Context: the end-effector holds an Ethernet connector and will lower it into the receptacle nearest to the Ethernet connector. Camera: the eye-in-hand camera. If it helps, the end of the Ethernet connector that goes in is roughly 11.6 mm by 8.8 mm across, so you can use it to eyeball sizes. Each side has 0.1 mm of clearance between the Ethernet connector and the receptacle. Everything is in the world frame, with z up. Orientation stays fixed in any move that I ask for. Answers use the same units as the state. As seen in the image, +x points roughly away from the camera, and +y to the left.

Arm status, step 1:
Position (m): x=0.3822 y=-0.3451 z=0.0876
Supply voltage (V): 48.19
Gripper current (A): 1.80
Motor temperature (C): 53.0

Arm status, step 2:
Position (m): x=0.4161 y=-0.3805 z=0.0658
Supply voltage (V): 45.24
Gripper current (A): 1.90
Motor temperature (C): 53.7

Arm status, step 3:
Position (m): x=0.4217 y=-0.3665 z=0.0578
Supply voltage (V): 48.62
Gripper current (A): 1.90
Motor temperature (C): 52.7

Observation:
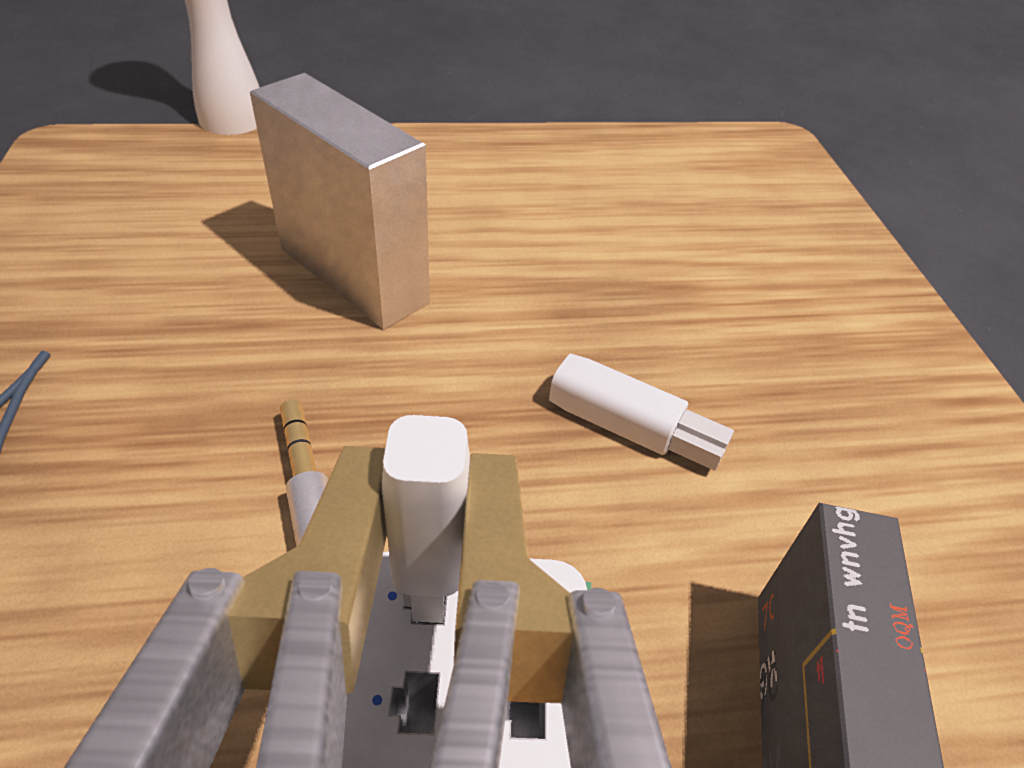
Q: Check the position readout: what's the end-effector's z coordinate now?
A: 0.0578 m
